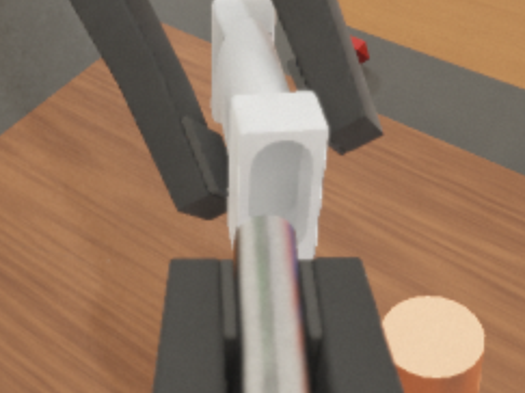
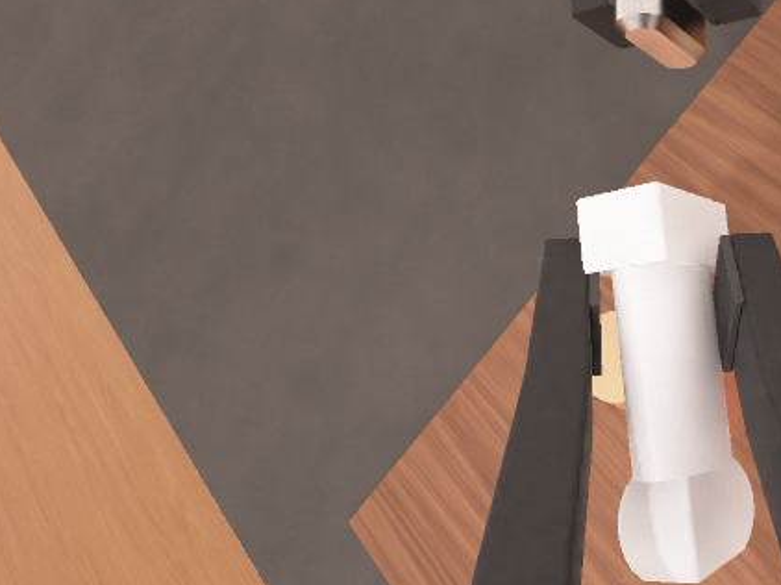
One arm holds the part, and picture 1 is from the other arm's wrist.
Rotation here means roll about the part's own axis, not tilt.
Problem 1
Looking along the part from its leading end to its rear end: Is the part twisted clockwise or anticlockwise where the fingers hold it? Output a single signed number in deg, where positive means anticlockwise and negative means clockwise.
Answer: -31
